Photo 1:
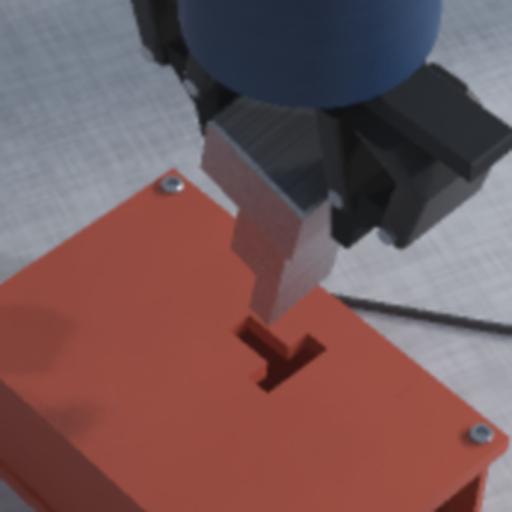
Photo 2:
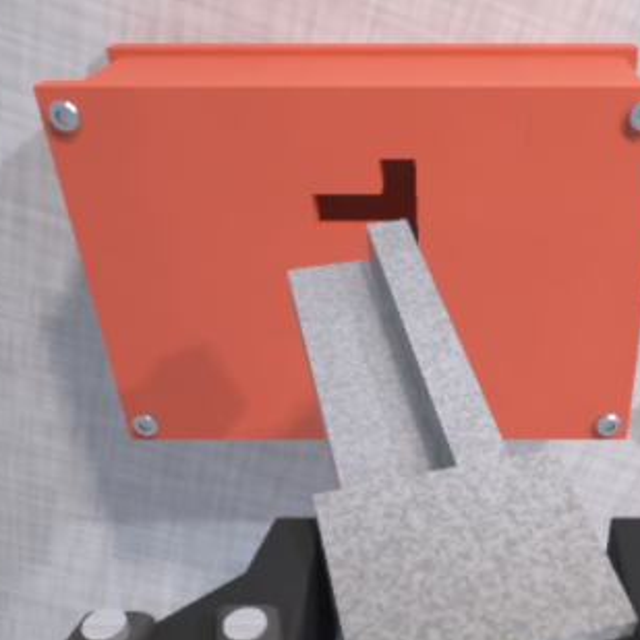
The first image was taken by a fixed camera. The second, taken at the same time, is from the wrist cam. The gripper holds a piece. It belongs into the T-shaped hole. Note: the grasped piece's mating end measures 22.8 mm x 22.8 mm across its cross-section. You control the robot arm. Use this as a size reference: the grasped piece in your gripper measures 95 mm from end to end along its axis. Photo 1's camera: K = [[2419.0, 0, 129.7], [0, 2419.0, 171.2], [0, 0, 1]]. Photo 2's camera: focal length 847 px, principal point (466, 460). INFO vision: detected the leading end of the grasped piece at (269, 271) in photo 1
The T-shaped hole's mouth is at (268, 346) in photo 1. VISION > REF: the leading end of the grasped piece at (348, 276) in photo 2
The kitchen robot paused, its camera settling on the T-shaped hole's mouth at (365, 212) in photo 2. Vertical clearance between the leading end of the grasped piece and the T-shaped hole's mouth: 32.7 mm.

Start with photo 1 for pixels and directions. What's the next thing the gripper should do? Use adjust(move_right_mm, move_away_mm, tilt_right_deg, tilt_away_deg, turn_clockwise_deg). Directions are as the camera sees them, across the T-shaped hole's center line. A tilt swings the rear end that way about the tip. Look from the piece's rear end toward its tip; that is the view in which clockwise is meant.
adjust(1.0, 0.8, -4, 20, 0)
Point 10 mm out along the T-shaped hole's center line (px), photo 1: (269, 323)
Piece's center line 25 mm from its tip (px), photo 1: (278, 237)
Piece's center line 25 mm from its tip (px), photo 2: (375, 358)
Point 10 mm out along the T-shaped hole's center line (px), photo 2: (361, 228)
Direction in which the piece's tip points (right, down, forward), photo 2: [-0.28, -0.71, 0.64]
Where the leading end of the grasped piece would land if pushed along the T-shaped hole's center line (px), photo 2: (364, 217)
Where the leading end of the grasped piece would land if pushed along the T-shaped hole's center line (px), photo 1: (264, 348)
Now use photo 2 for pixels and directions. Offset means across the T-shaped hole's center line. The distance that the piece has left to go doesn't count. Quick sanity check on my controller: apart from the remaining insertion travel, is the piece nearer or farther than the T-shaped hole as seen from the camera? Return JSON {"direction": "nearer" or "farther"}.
{"direction": "farther"}
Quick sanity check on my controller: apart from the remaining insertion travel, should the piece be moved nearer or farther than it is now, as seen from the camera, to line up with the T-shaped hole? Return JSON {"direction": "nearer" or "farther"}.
{"direction": "nearer"}
